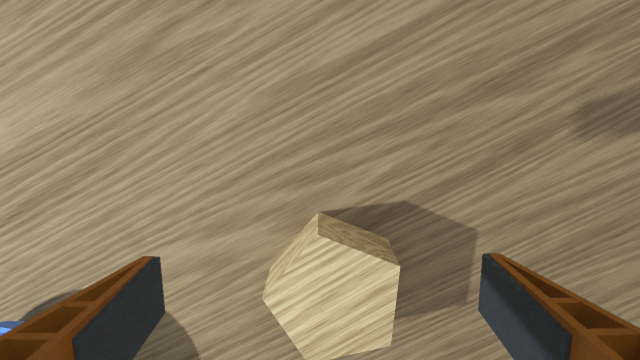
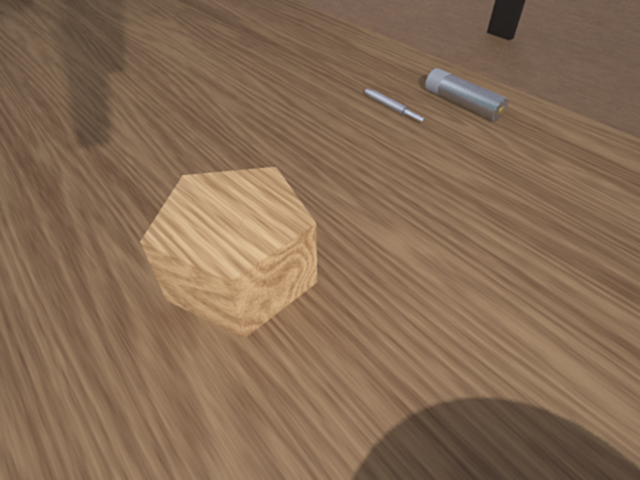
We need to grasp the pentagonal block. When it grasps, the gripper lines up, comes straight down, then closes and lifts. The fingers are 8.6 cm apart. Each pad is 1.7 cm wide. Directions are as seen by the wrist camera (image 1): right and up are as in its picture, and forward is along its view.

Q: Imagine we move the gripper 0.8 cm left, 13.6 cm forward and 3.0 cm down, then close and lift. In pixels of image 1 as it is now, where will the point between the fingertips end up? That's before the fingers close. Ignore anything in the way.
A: (307, 277)

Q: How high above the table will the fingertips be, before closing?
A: 1.0 cm

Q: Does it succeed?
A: No

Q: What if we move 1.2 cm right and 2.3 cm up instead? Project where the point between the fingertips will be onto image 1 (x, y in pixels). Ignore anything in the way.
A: (365, 197)

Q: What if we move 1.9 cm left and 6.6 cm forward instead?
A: (276, 245)

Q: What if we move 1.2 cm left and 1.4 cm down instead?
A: (278, 333)

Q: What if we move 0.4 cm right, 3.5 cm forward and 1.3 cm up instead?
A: (333, 222)

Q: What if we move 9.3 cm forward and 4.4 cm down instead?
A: (320, 325)

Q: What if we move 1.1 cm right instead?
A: (360, 285)

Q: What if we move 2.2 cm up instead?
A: (321, 202)

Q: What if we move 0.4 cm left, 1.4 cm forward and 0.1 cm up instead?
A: (309, 267)
